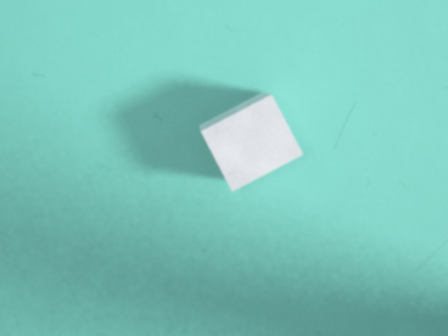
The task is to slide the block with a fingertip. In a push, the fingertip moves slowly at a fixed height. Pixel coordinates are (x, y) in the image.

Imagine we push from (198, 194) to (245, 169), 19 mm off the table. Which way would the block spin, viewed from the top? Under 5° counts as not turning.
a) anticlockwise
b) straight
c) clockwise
a
